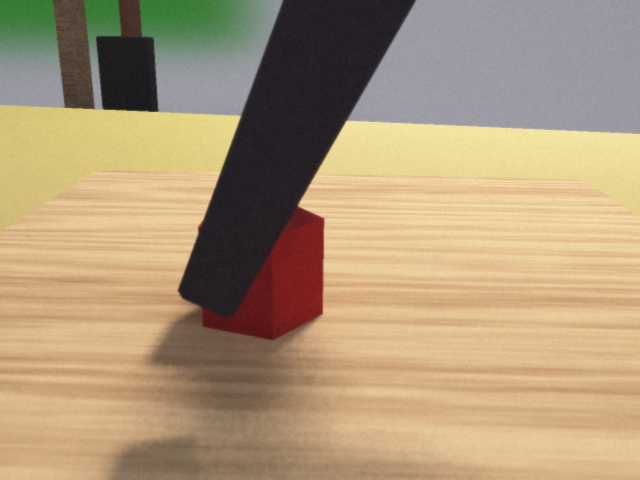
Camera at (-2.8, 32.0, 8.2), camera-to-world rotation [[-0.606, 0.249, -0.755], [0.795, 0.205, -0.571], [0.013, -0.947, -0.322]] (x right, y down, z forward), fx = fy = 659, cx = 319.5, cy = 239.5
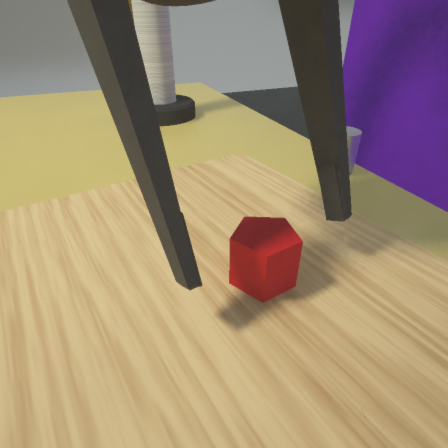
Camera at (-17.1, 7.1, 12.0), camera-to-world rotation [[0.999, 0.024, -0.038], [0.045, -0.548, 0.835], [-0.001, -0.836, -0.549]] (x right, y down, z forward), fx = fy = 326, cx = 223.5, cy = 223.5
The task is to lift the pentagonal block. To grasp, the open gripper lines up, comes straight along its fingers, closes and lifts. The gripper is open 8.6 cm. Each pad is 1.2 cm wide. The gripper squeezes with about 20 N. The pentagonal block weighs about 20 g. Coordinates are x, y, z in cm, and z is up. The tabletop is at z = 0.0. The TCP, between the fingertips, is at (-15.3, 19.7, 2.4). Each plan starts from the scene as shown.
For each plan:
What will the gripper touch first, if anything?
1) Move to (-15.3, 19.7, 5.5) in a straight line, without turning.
Nothing
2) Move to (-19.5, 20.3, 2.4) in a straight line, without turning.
Nothing
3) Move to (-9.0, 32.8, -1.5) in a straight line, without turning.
The pentagonal block
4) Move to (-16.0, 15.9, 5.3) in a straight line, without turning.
Nothing
